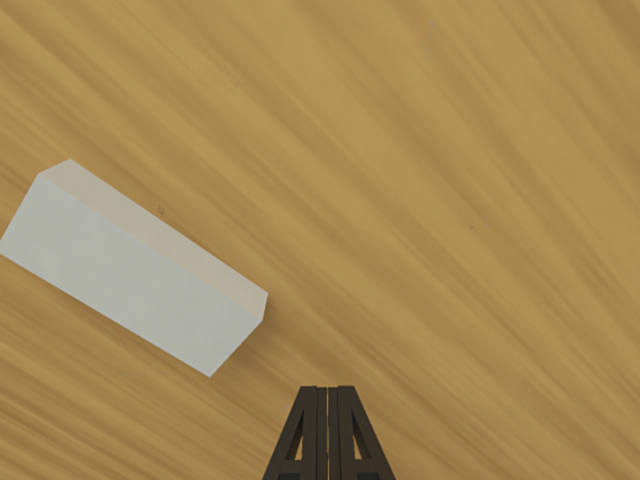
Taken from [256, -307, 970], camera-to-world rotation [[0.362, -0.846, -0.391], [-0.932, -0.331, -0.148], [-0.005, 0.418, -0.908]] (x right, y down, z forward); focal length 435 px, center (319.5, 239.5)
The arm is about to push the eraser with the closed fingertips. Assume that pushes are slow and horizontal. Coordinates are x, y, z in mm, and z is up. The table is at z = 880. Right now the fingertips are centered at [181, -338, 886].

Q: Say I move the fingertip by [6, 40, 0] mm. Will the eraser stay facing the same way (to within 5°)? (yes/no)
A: no
